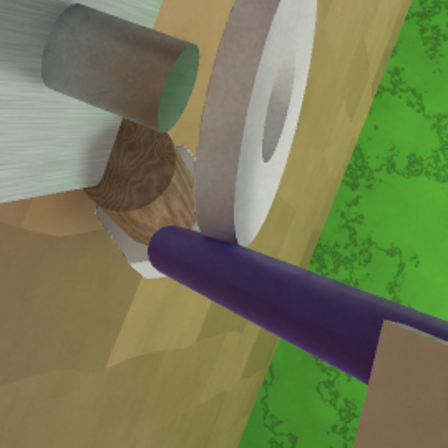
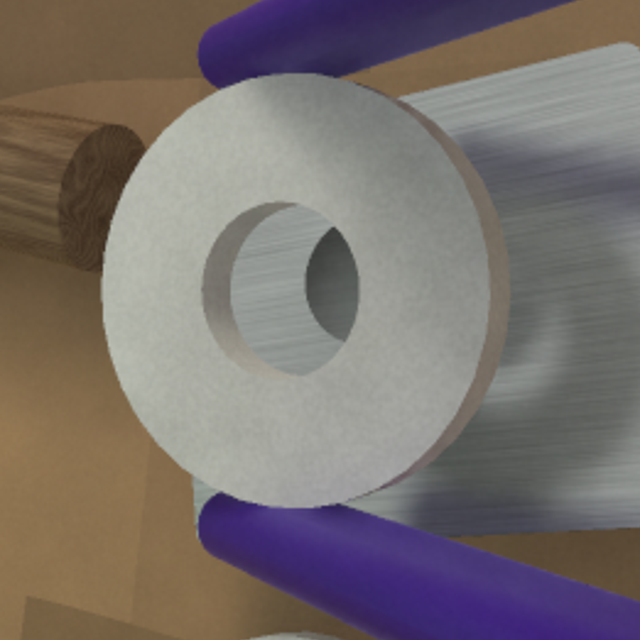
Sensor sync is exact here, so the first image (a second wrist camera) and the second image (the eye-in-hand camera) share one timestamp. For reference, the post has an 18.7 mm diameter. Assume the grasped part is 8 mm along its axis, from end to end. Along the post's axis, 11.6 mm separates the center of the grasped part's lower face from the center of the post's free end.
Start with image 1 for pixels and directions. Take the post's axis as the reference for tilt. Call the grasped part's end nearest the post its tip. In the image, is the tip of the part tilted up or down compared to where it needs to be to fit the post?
down
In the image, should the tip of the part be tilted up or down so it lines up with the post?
up
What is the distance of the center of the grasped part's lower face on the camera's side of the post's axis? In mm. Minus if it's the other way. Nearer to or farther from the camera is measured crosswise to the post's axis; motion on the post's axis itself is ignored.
-3
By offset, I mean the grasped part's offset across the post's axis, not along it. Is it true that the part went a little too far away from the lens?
Yes
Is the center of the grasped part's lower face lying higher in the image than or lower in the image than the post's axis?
Higher
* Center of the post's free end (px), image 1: (179,88)
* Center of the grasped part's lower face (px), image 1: (242,96)
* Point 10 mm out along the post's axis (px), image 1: (225,105)
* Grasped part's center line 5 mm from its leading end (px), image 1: (266,102)
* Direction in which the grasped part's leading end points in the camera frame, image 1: [-0.93, -0.22, 0.31]
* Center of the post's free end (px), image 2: (364,279)
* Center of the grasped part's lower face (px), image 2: (304,290)
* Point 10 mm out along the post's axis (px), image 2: (333,269)
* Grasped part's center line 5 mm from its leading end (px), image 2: (287,290)
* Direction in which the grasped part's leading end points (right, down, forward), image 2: [0.57, 0.00, 0.82]
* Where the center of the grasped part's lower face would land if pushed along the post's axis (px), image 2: (342,300)
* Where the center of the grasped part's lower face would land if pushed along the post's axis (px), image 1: (188,77)
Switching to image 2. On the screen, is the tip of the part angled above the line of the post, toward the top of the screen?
Yes
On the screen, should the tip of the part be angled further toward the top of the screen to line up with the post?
No
